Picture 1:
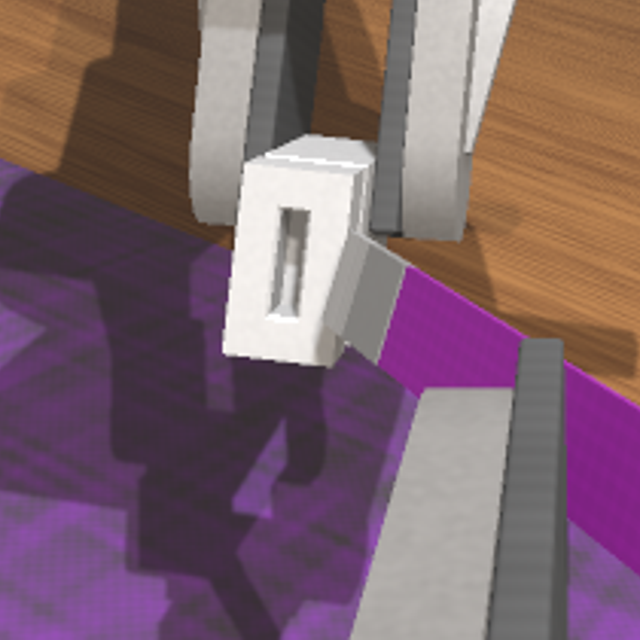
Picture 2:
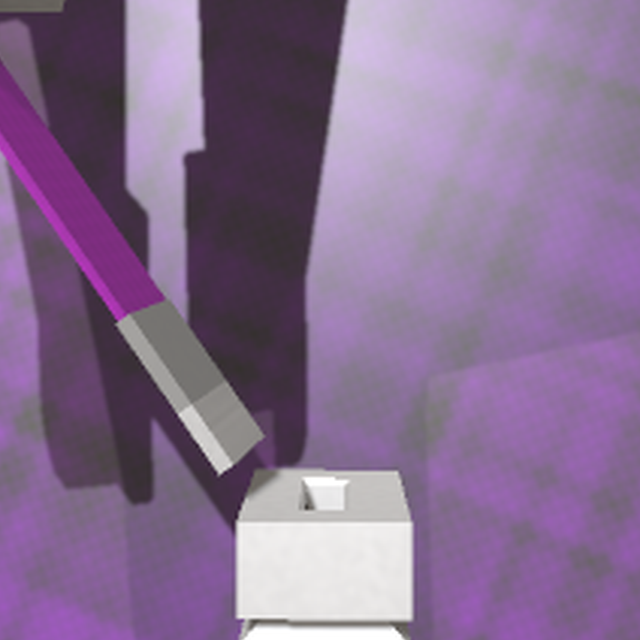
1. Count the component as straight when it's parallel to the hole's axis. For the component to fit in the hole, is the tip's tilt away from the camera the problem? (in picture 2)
No
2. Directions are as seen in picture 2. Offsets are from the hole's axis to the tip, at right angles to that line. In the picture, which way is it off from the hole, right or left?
left
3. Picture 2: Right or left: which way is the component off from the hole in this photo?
It's off to the left.
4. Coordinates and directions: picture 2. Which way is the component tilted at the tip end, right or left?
Right
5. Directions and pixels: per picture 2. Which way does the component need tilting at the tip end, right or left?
Left
